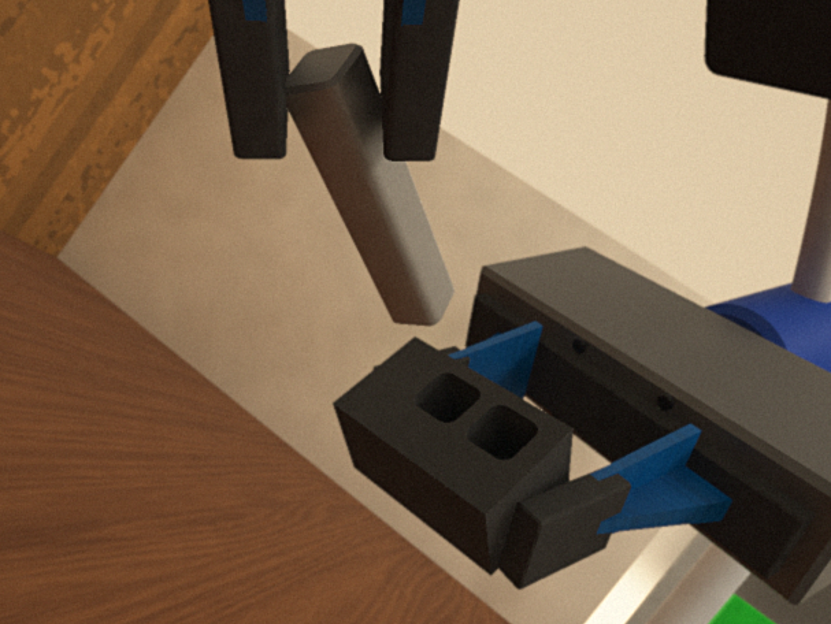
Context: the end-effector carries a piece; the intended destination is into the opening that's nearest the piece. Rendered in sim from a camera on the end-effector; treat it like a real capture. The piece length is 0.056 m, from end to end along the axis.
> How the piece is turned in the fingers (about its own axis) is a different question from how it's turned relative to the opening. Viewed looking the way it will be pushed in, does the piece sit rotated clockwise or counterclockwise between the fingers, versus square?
clockwise
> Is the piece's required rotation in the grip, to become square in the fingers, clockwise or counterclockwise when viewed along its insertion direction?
Counterclockwise
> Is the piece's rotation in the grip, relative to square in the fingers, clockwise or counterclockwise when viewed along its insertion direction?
Clockwise
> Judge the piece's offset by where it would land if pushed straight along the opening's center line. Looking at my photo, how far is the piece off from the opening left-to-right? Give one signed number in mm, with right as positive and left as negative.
-2.3 mm
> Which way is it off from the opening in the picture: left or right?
Left
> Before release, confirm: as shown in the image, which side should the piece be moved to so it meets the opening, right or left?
Right
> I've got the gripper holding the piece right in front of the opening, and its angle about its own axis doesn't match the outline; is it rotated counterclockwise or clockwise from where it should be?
It's rotated 20° counterclockwise from where it should be.
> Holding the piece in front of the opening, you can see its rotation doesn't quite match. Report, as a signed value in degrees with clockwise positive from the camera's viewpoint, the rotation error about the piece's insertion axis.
-20 degrees
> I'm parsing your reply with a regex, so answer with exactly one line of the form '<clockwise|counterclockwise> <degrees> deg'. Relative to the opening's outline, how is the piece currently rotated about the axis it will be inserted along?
counterclockwise 20 deg
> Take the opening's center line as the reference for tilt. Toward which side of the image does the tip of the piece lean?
Right
